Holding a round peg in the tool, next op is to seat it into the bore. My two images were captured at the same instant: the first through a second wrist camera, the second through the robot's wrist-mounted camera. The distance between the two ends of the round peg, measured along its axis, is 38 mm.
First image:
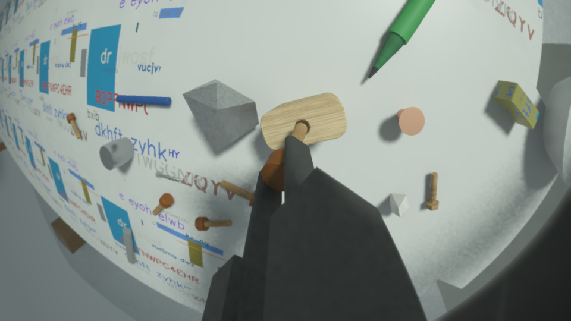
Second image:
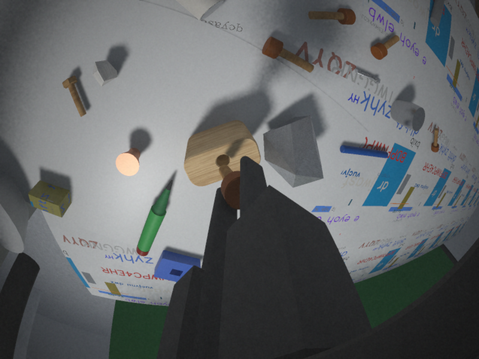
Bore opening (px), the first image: x=301, y=127
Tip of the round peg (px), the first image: x=300, y=128
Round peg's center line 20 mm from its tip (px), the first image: x=291, y=150
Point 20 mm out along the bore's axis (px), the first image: x=297, y=137
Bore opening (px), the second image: x=223, y=161
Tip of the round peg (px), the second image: x=224, y=170
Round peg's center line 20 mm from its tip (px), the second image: x=232, y=180
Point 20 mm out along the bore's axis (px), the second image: x=227, y=178
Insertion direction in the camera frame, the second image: [-0.17, -0.54, 0.83]
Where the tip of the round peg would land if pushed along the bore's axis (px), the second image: x=222, y=163
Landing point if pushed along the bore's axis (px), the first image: x=302, y=125
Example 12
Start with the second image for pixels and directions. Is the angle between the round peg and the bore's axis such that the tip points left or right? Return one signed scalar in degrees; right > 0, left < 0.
-8
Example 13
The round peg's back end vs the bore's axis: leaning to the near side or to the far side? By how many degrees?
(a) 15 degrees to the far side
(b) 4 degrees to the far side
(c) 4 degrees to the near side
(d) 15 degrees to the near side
d
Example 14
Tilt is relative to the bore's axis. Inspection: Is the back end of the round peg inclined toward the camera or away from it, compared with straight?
The back end is inclined 15° toward the camera.
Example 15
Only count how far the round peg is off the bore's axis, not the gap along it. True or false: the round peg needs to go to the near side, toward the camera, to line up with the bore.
True
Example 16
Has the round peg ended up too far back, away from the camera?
Yes
